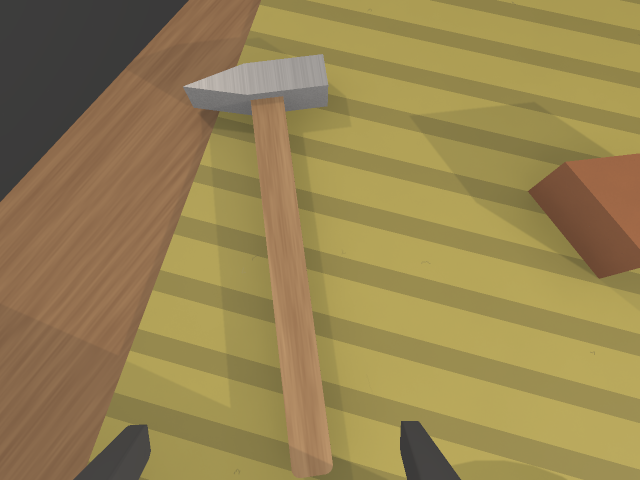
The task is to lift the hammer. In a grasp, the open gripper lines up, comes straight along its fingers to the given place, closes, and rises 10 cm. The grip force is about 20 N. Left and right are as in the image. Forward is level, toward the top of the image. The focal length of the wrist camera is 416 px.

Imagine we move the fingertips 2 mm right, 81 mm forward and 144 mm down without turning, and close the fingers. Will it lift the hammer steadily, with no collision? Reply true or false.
false
